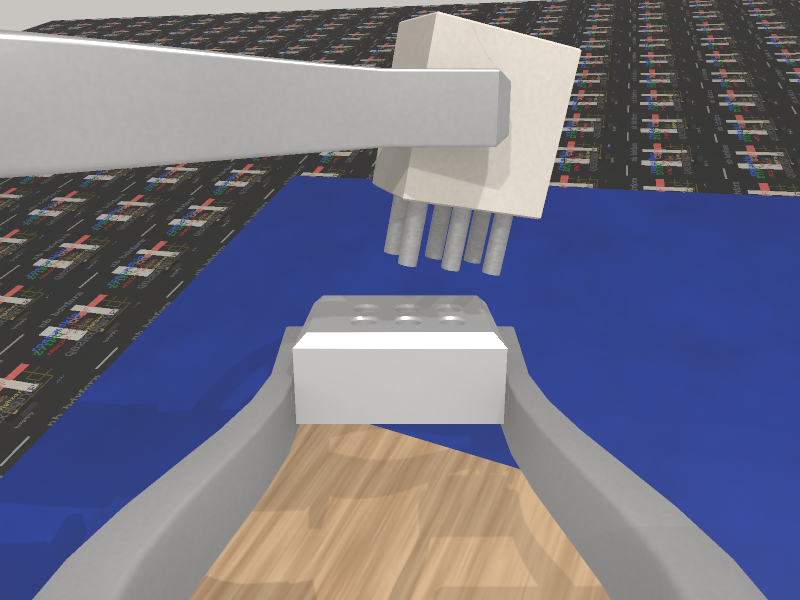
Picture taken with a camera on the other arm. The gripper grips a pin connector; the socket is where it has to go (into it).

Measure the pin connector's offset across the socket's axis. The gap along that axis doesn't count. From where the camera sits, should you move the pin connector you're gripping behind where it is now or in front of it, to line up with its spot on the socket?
Behind
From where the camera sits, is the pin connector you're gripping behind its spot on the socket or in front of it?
In front
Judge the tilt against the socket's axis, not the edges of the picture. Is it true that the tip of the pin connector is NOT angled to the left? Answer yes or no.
no
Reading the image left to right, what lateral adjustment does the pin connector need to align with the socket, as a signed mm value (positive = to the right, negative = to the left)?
-6 mm
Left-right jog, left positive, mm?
6 mm
